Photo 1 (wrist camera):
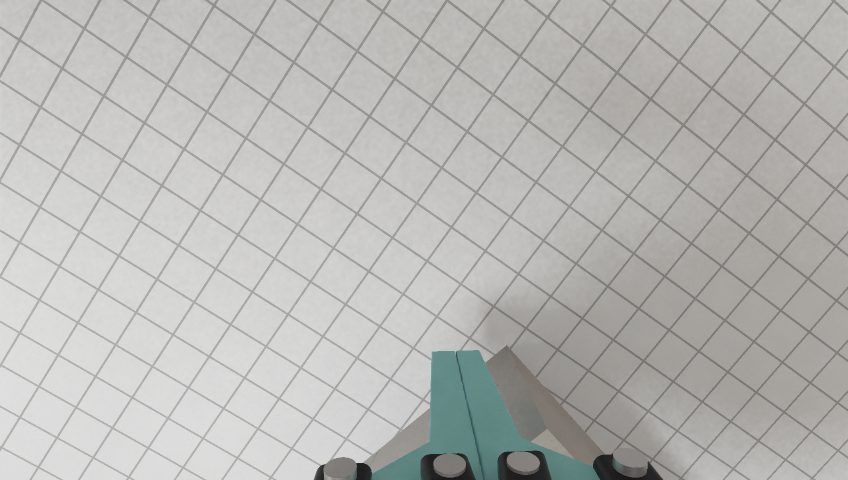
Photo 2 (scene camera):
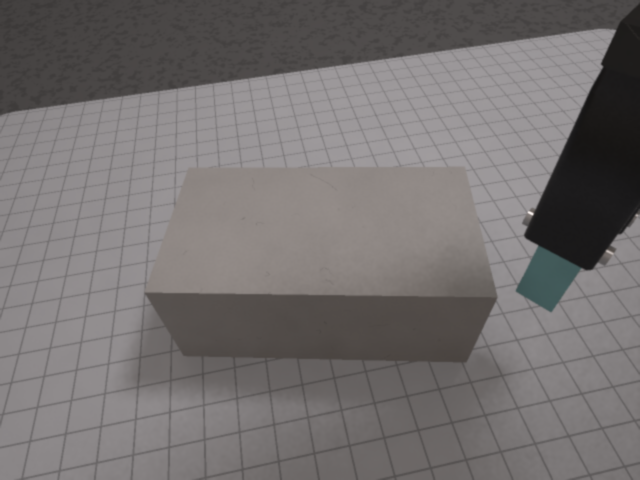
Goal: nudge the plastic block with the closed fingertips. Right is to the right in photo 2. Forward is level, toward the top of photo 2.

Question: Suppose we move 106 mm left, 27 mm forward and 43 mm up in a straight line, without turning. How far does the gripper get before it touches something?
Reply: About 12 mm
